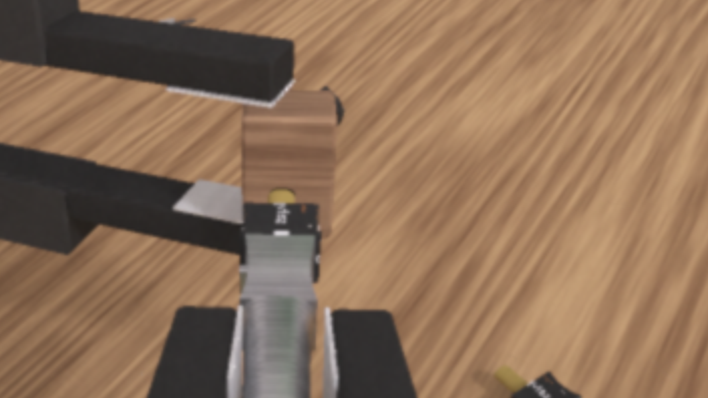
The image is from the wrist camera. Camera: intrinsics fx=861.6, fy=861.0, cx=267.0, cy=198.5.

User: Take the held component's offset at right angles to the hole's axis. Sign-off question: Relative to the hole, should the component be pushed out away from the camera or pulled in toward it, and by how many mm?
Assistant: Out away from the camera, 8 mm
